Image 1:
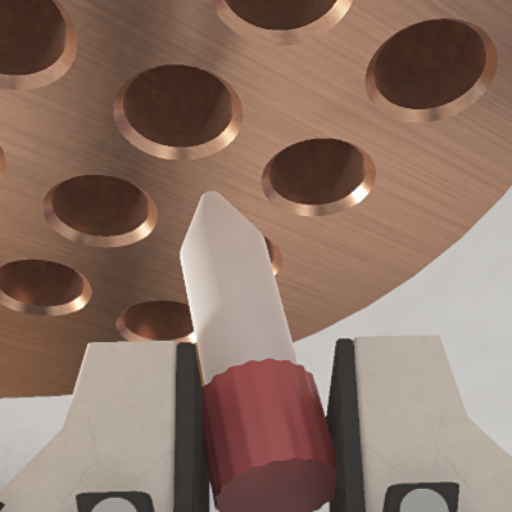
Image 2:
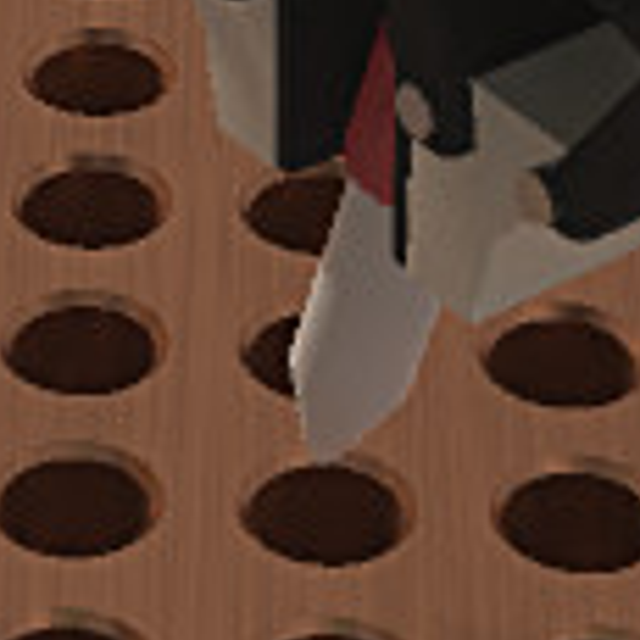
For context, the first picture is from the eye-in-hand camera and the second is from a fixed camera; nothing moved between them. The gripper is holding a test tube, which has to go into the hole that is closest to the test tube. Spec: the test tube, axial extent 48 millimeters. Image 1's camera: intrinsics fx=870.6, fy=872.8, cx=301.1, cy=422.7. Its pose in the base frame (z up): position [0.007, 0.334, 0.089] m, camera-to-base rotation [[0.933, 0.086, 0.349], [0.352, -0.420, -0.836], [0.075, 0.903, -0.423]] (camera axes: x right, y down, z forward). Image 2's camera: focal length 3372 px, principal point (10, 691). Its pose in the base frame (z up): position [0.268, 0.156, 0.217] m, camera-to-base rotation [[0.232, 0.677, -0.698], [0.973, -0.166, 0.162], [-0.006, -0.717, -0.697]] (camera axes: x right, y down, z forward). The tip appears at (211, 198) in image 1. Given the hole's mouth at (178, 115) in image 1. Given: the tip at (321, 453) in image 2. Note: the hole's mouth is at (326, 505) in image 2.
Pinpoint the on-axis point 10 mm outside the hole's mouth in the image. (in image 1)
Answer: (180, 170)
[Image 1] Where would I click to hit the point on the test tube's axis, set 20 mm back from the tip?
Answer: (235, 305)
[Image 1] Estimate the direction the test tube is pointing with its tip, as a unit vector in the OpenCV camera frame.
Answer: [-0.21, -0.82, 0.54]
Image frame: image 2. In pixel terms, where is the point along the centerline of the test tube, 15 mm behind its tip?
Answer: (362, 335)
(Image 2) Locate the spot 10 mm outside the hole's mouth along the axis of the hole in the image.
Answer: (332, 427)
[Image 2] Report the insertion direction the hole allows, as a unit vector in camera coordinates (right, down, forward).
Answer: [0.01, 0.72, 0.70]
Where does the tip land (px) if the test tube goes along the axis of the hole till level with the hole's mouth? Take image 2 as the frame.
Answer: (314, 542)
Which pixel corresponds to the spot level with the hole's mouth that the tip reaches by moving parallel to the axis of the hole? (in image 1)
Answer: (208, 136)
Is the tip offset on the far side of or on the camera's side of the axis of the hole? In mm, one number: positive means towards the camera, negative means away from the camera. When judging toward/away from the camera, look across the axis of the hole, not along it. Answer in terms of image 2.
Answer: 5.7
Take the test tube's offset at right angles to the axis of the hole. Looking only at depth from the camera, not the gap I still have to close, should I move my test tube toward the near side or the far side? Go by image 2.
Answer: Toward the far side.
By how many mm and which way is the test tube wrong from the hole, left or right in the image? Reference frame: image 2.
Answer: 0.9 mm left
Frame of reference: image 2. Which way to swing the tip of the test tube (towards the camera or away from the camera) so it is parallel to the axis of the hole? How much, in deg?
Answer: 1° towards
